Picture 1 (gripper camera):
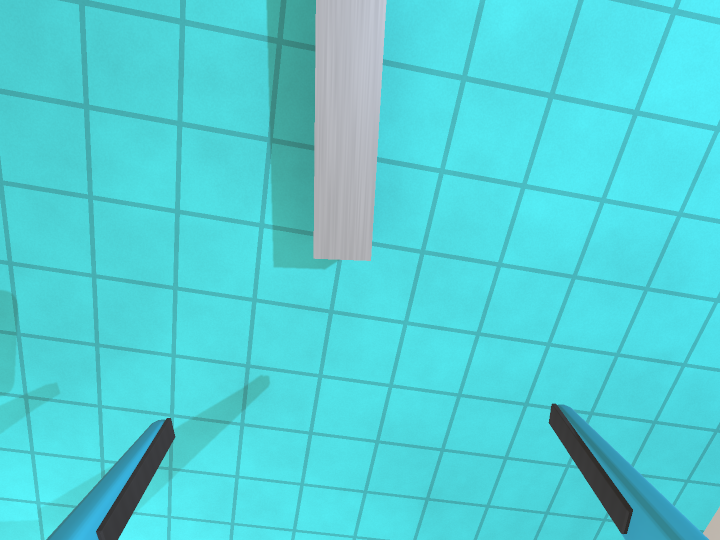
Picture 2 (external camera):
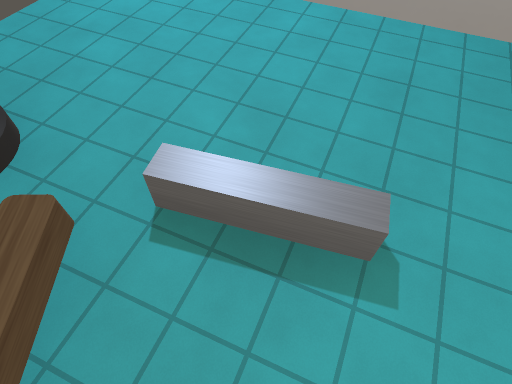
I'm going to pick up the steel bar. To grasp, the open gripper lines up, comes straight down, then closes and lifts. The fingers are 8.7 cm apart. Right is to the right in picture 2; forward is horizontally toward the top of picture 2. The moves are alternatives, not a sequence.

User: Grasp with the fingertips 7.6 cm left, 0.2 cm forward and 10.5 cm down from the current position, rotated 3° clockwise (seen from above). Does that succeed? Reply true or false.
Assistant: true

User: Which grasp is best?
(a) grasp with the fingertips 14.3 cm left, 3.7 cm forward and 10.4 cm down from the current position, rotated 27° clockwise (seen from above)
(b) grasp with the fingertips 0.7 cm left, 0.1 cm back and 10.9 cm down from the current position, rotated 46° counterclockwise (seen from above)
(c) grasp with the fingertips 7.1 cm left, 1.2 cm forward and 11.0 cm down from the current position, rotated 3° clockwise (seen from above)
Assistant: (c)

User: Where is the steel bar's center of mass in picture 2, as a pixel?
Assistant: (263, 200)

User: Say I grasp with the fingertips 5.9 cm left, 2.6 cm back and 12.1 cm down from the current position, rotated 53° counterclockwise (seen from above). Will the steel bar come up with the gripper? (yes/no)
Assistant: no

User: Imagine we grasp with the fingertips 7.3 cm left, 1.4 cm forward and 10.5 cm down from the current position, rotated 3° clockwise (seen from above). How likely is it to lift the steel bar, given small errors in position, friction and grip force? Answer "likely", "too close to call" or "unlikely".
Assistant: likely

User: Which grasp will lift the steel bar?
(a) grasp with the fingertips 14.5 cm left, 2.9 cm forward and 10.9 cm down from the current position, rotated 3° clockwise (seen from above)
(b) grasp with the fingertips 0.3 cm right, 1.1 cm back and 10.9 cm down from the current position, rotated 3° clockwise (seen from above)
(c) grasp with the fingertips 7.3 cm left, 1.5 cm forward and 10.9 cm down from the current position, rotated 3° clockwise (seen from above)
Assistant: (c)

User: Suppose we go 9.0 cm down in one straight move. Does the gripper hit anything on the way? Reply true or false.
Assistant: false
